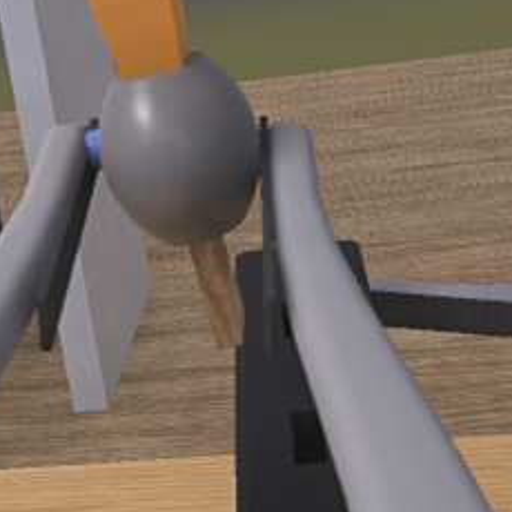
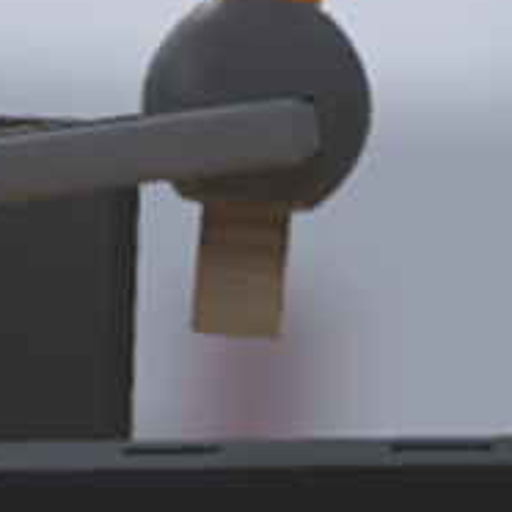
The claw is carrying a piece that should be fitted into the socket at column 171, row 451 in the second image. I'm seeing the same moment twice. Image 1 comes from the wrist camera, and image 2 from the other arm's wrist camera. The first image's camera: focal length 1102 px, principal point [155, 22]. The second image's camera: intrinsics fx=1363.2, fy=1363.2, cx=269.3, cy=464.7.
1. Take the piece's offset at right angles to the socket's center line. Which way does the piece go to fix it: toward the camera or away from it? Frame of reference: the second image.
Toward the camera, 7 mm.
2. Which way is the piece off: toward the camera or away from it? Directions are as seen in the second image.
Away from the camera, 7 mm.
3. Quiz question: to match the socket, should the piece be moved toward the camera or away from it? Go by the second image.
Toward it
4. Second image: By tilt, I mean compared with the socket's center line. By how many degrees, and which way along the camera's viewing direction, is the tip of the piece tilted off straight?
6° toward the camera
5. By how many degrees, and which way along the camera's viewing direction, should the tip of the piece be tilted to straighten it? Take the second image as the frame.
6° away from the camera
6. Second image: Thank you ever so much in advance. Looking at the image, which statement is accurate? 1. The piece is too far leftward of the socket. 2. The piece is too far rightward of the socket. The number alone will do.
2
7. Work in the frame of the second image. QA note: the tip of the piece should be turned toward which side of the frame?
Right
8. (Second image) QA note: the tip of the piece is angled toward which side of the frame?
Left
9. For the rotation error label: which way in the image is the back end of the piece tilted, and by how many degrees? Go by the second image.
Right, 7°
